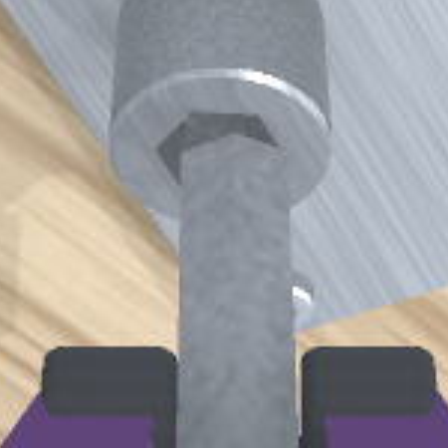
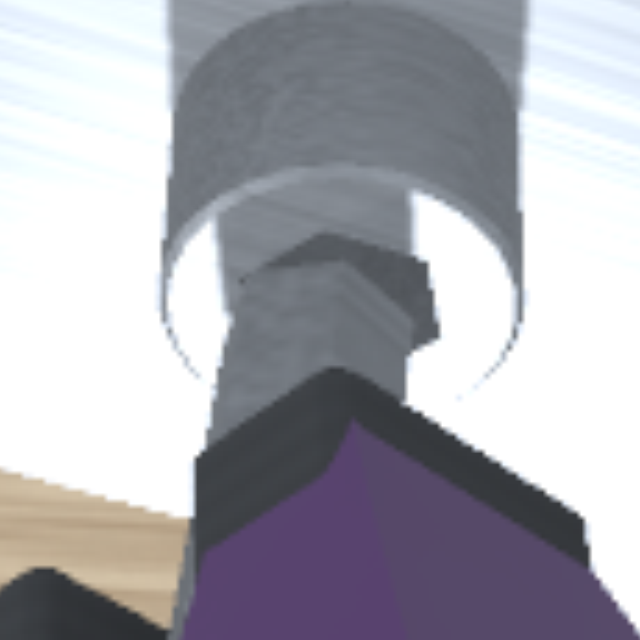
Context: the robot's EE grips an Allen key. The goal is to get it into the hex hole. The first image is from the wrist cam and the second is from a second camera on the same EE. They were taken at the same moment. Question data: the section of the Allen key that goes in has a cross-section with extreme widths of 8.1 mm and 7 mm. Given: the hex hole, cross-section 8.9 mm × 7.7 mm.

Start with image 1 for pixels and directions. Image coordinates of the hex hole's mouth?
(220,153)
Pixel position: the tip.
(234,163)
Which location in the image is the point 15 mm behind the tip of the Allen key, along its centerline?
(236,392)
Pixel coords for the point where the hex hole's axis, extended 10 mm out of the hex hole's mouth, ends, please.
(219,288)
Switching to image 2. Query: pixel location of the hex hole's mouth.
(341,308)
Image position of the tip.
(319,324)
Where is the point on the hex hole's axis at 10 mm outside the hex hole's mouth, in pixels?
(336,487)
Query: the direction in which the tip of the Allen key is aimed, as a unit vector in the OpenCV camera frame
[0.11, -0.70, 0.71]
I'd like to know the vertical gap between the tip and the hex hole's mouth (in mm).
1 mm
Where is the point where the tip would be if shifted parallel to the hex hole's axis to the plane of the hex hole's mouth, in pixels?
(319,315)
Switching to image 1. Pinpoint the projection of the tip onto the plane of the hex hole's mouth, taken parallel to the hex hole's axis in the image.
(234,157)
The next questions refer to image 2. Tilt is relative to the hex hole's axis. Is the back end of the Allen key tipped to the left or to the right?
left
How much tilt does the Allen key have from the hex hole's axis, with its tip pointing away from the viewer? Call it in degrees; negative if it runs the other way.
4
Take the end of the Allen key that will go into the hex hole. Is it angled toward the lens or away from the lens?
Away from the lens
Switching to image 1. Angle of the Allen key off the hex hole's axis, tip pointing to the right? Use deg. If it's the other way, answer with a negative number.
0
